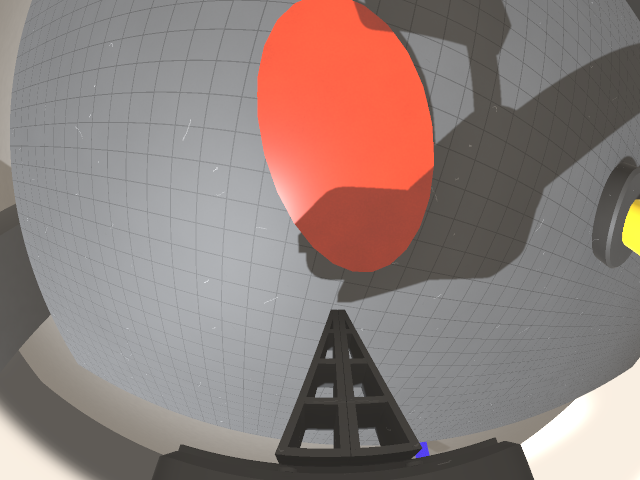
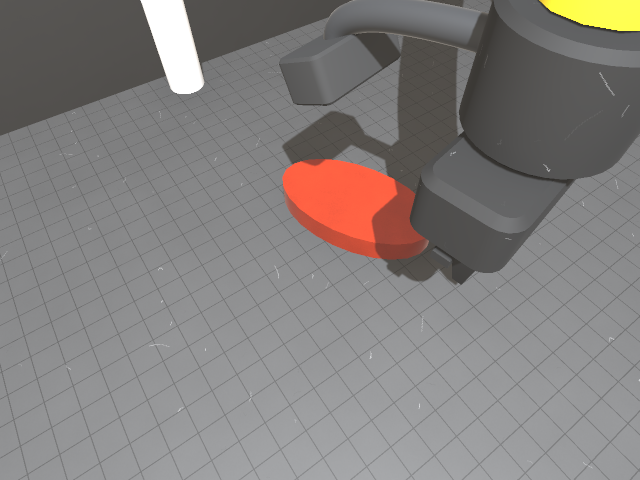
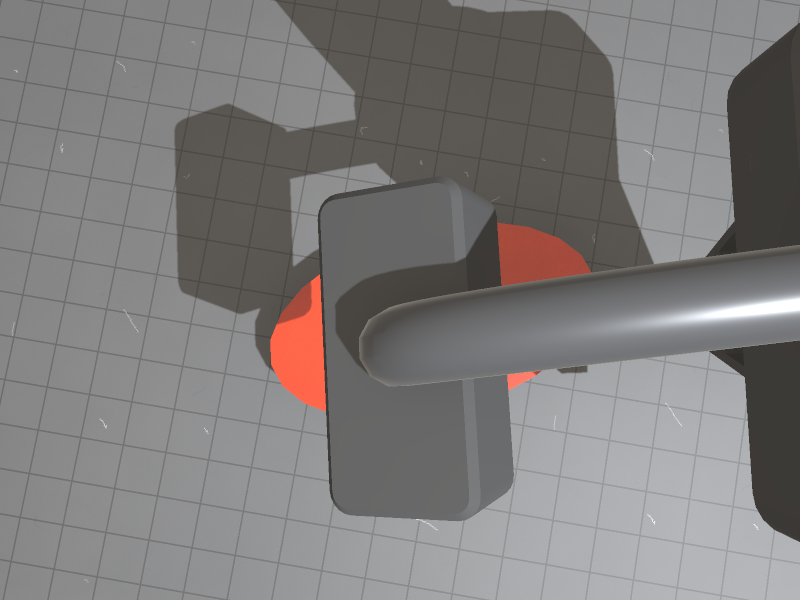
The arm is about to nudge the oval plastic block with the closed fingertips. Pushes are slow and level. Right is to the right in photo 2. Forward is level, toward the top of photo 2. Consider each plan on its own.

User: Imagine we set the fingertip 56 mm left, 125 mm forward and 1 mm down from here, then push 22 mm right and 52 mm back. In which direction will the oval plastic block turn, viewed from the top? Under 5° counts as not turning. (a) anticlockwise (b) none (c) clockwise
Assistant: c

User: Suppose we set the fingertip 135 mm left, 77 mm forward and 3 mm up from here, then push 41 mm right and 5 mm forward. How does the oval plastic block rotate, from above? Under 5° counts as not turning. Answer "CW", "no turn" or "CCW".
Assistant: CW

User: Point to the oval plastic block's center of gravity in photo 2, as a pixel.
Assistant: [354, 206]

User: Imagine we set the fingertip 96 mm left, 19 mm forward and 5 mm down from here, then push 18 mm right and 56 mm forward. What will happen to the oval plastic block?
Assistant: It slides, and turns clockwise by about 35° (seen from above).

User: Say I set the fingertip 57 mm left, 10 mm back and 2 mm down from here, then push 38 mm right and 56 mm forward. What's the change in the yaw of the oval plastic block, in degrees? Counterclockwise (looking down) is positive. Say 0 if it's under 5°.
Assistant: 27

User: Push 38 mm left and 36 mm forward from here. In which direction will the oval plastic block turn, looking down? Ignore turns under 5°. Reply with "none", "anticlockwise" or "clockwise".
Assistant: none

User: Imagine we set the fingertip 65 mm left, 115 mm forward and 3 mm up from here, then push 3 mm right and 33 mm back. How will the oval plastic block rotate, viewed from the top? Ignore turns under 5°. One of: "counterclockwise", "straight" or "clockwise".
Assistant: straight

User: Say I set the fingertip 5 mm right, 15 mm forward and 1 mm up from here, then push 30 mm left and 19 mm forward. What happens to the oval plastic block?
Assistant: It slides along with almost no turn.

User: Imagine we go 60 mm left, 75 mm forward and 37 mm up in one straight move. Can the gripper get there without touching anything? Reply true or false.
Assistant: true

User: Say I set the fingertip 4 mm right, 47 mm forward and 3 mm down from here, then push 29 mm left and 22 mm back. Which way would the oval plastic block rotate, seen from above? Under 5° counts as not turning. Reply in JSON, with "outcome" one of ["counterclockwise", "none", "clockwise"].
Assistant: {"outcome": "clockwise"}
